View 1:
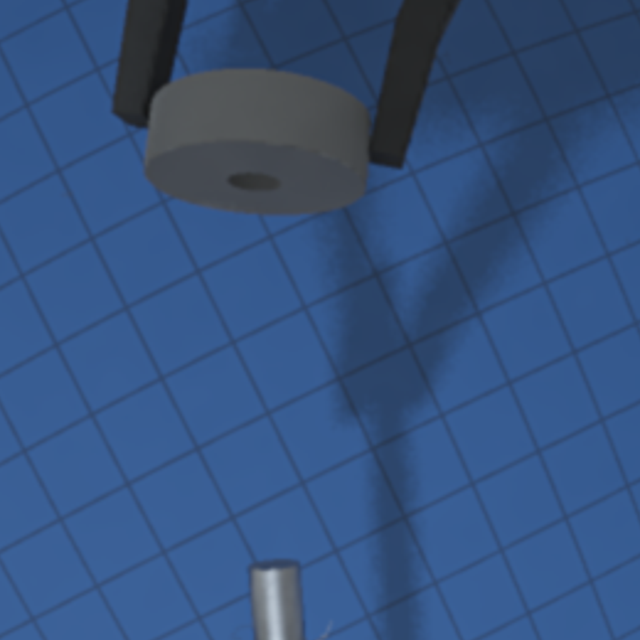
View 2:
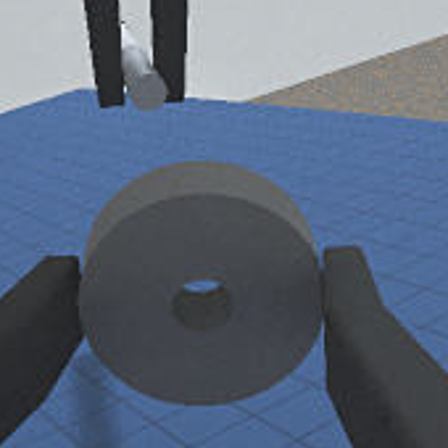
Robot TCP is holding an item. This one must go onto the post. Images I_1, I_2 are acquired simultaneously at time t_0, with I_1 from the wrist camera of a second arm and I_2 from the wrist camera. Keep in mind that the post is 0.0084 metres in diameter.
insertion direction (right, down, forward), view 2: [-0.19, -0.23, 0.95]
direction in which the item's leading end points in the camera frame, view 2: [-0.07, -0.39, 0.92]
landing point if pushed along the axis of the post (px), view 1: (279, 542)
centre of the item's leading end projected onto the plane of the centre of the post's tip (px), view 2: (159, 173)
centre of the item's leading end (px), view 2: (200, 266)
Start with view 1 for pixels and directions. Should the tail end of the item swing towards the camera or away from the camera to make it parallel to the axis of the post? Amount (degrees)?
7.9° towards
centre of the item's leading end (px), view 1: (254, 182)
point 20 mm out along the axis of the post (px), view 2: (157, 109)
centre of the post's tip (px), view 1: (273, 564)
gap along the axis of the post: 63 mm
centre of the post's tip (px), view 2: (148, 92)
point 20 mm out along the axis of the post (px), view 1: (264, 437)
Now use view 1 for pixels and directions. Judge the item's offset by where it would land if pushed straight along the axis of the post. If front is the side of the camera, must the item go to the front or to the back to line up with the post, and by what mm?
To the front, 19 mm.
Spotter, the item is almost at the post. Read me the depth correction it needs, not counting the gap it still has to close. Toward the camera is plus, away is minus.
+19 mm
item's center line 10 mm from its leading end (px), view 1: (259, 130)
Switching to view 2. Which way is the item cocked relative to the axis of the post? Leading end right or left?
right
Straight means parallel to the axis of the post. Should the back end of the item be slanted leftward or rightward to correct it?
It should be slanted rightward.
